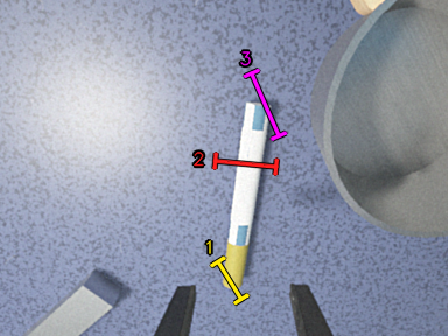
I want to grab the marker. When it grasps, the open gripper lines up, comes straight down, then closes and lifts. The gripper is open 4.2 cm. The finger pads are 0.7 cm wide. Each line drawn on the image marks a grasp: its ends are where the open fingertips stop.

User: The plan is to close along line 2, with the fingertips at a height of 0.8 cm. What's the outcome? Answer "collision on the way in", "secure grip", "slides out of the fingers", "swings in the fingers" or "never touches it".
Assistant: secure grip
